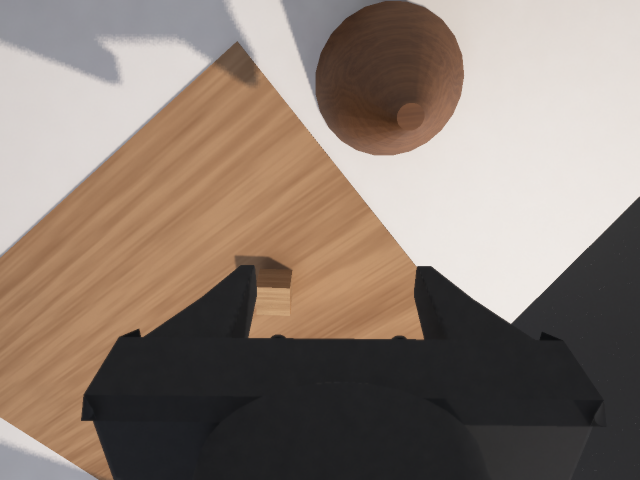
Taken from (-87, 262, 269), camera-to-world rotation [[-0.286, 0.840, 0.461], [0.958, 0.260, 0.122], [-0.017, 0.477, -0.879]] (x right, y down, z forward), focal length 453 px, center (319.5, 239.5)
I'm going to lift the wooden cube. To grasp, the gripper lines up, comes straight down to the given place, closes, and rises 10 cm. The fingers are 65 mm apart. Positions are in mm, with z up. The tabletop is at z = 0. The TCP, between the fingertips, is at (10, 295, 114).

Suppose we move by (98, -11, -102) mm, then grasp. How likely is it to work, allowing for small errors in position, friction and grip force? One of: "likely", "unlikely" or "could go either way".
likely
